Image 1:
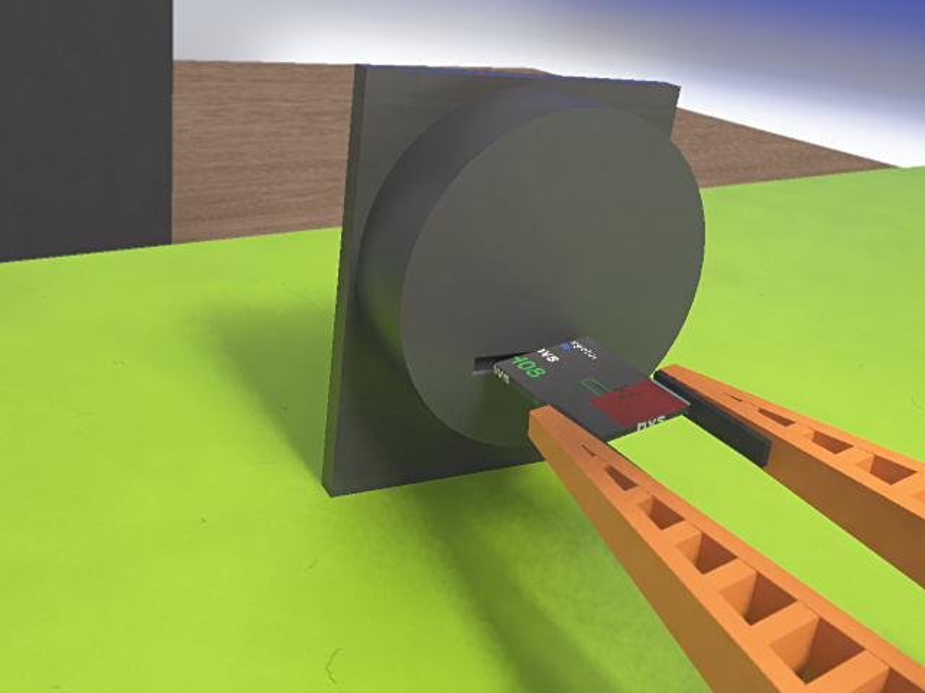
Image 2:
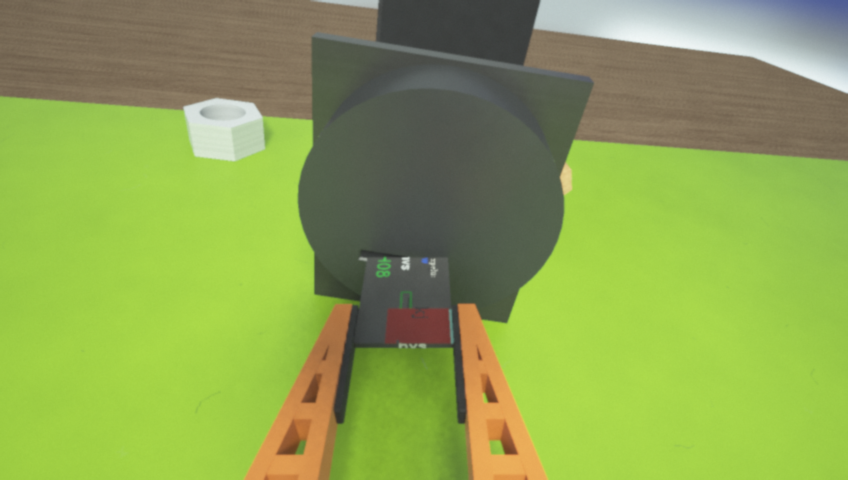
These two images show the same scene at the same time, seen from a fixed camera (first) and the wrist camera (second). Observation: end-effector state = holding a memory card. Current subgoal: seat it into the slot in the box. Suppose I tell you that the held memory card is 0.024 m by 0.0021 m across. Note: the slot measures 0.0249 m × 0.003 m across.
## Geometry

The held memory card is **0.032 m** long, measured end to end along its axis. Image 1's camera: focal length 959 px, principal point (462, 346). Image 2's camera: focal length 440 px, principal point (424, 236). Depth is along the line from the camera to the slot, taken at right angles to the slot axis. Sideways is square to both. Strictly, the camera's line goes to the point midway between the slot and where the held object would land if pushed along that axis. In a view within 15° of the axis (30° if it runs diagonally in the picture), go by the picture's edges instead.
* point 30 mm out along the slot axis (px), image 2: (387, 335)
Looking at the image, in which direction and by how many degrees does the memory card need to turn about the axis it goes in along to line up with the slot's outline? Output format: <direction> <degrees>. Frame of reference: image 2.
clockwise 8
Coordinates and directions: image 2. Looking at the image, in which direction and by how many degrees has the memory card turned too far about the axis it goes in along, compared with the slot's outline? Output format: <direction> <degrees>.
counterclockwise 8
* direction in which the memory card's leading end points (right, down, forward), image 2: [0.00, -0.60, 0.80]
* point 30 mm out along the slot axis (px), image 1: (609, 427)
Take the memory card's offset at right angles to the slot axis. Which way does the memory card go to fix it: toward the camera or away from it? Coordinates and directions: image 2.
Away from the camera, 2.3 mm.
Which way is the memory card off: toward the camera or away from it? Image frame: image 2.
Toward the camera, 2.3 mm.
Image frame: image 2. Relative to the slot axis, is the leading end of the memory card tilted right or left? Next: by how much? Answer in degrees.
4° left
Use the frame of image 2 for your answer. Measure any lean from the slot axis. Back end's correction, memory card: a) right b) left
b
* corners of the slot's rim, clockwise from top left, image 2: (360, 250), (441, 263), (439, 270), (359, 258)
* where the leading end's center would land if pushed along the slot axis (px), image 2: (408, 256)
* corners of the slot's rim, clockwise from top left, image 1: (476, 359), (575, 349), (573, 361), (474, 372)
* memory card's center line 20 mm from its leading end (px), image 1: (601, 396)
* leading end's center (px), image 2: (407, 259)
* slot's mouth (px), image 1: (526, 360)
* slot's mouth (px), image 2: (400, 260)
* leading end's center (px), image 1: (541, 353)
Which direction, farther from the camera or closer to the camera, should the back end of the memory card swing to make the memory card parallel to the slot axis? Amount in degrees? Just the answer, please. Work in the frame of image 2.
1° closer
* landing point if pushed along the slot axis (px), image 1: (536, 349)
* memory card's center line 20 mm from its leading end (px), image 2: (405, 309)
